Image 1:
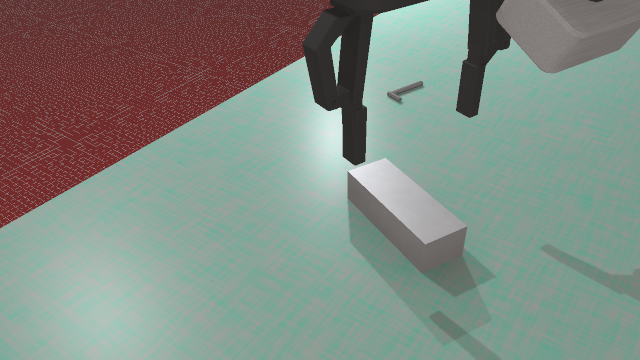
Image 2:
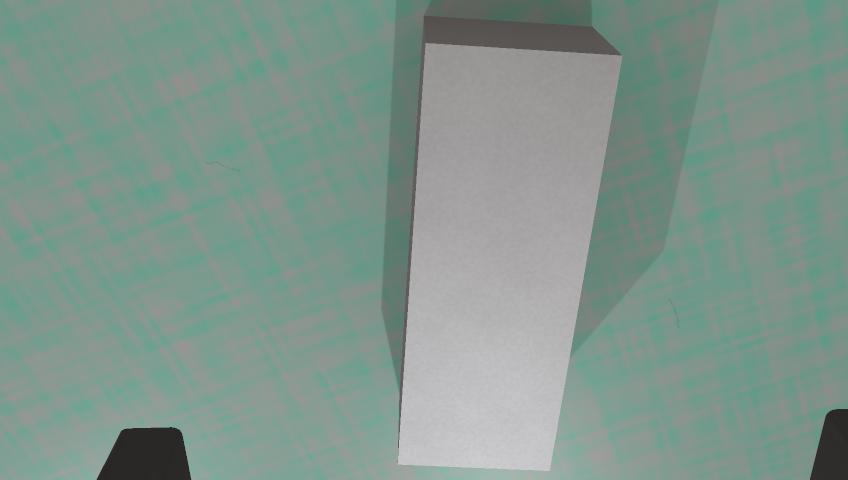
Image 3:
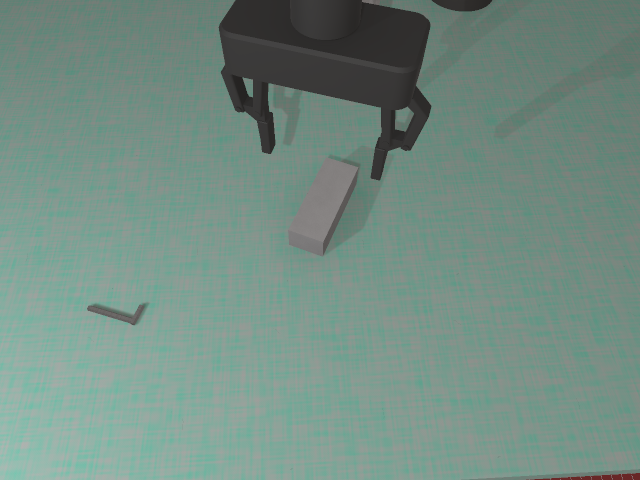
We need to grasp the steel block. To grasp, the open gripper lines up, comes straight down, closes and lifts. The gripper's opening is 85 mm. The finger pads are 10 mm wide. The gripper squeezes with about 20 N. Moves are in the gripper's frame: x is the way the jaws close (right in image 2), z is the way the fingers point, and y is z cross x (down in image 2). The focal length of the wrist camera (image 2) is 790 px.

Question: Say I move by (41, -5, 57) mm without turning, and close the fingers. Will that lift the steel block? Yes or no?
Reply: No

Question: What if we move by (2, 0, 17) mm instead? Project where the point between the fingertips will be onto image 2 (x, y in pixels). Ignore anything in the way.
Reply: (504, 379)

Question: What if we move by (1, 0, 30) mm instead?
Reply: (491, 333)

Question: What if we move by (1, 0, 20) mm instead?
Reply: (495, 369)

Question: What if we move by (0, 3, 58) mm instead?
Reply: (473, 270)

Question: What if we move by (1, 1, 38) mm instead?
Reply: (489, 314)
